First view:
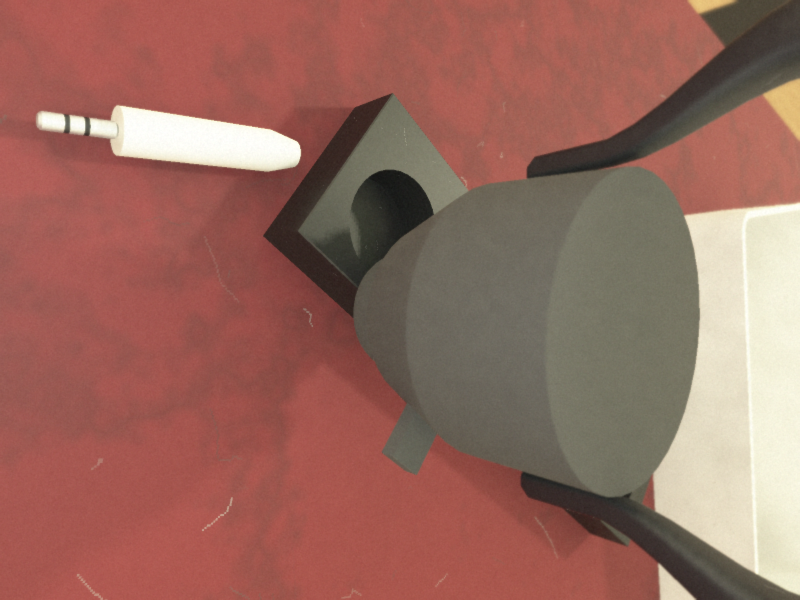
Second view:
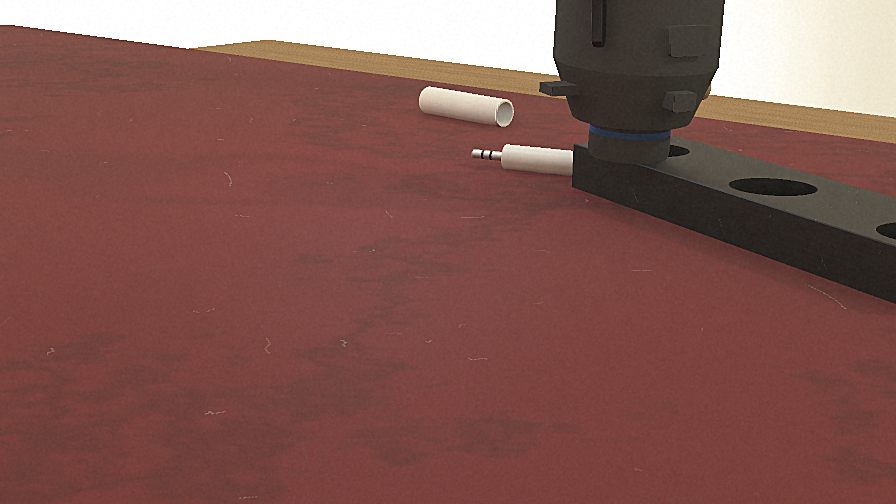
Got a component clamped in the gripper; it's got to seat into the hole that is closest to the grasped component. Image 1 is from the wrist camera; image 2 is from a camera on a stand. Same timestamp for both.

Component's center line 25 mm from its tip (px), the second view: (633, 85)
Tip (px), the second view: (628, 155)
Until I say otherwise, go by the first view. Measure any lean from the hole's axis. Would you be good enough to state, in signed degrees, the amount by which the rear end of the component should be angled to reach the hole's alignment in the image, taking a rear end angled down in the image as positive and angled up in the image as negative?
-1.9°
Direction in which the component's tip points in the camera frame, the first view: [-0.68, -0.05, 0.73]
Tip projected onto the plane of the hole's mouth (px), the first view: (391, 311)
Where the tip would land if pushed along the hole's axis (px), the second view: (627, 158)
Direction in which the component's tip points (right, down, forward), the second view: [-0.05, 0.96, 0.28]
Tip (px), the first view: (395, 311)
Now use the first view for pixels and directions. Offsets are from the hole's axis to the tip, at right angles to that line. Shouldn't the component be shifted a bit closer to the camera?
No
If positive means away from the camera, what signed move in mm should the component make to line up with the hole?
+2.3 mm
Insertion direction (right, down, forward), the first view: [-0.65, -0.02, 0.76]
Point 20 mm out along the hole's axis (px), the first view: (451, 220)
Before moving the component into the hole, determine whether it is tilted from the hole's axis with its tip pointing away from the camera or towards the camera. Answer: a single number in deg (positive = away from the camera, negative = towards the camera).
-2.1
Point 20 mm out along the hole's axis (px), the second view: (652, 95)
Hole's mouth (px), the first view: (395, 226)
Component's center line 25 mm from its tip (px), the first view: (471, 317)
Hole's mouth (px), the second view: (650, 149)
